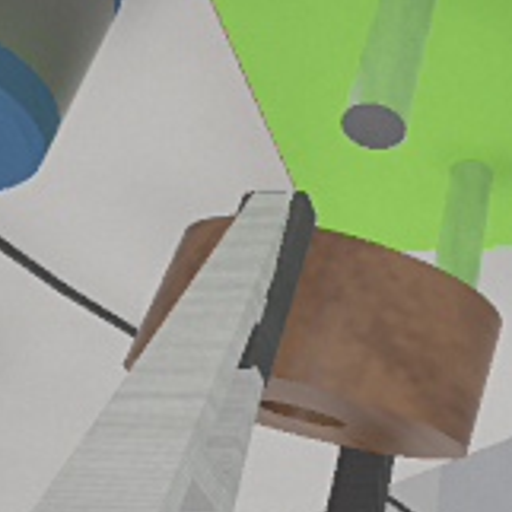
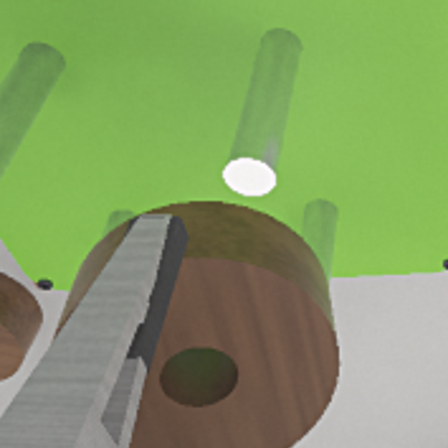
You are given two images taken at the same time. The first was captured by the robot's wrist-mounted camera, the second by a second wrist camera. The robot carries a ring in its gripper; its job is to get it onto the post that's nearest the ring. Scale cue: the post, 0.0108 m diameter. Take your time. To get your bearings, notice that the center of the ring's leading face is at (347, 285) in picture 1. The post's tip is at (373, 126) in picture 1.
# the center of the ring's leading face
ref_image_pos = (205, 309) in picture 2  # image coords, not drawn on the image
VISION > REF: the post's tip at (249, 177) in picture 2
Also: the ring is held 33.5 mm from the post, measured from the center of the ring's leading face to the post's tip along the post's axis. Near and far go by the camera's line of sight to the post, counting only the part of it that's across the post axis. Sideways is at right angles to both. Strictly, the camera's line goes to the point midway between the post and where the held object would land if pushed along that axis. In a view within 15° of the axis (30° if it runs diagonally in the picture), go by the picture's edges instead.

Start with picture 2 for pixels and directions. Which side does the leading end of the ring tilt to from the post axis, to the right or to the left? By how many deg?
left, 6 deg
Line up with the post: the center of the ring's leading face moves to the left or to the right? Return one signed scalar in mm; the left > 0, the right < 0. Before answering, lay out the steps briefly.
Leading end at (205, 309), post at (249, 177)
Gap along the axis ≈ 33.5 mm
Pushed straight on, it lands at (238, 180)
Its miss has a component of 10.5 px to the left
Scale that way ≈ 4.79 px/mm
Offset = 10.5 / 4.79 = 2.2 mm
So: -2.2
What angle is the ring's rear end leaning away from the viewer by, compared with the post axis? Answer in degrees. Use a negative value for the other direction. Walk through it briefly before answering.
If it were straight, the ring would be seen about 56° from end-on
It's seen about 36° from end-on
Its rear end leans 56 - 36 = 20° toward the viewer, so its leading end points away from the viewer
So: -20
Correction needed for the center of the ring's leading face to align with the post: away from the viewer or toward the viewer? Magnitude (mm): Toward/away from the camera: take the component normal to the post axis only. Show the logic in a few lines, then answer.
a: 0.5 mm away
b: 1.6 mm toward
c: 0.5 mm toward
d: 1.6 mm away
Picture 2: leading end at (205, 309), post at (249, 177)
Picture 1: leading end at (347, 285), post at (373, 126)
Let g be the gap along the axis, d the offset away from picture 2's camera, and s the offset to the right in picture 2
s ≈ -2.2 mm
In picture 2 it looks 25.2 mm out along the axis: 0.72 g + 0.7 d + 0.01 s = 25.2
In picture 1 it looks 22.6 mm out along the axis: 0.71 g - 0.7 d + 0.02 s = 22.6
Solving: g = 33.5 mm, d = 1.6 mm
So: b
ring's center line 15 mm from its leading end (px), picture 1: (309, 389)
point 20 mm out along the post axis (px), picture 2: (232, 249)
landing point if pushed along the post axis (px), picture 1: (388, 123)
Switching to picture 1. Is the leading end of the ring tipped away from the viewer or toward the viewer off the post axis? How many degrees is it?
toward, 20 deg
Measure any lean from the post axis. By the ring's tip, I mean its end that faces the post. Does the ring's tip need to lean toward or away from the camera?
It needs to lean away from the camera.
